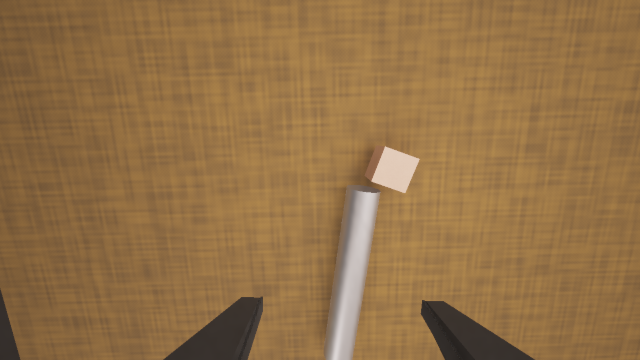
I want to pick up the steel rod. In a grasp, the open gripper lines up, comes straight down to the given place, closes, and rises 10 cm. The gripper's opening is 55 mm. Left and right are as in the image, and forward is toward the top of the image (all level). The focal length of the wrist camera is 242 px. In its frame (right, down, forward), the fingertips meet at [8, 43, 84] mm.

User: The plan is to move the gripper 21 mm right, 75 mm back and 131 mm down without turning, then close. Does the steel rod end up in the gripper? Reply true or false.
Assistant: true
